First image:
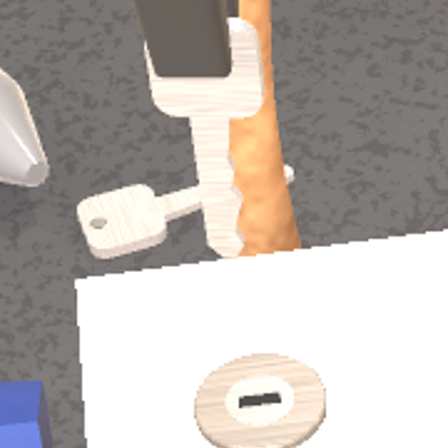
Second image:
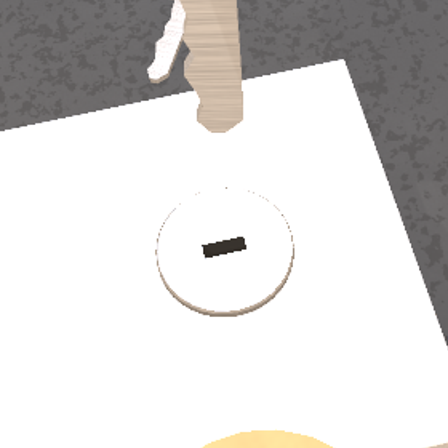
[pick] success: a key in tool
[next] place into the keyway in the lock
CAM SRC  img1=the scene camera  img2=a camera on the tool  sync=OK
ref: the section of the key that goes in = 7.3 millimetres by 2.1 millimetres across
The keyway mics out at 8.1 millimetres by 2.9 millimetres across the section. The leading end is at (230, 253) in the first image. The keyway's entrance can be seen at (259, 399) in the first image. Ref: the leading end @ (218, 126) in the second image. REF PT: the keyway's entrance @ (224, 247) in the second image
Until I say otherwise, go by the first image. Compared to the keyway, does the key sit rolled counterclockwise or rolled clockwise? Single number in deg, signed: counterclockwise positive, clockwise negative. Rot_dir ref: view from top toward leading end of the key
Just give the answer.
-13
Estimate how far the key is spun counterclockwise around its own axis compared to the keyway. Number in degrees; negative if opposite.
-13
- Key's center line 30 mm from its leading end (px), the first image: (213, 126)
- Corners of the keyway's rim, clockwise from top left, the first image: (238, 397), (279, 391), (281, 402), (239, 408)
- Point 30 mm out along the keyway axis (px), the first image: (244, 287)
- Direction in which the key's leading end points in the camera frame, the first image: [0.10, 0.62, 0.78]
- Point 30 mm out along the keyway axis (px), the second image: (212, 164)
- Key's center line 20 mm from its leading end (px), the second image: (207, 31)
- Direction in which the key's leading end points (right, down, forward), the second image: [0.04, 0.44, 0.90]
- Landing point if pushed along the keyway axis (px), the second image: (233, 243)
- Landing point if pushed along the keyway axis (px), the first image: (251, 402)
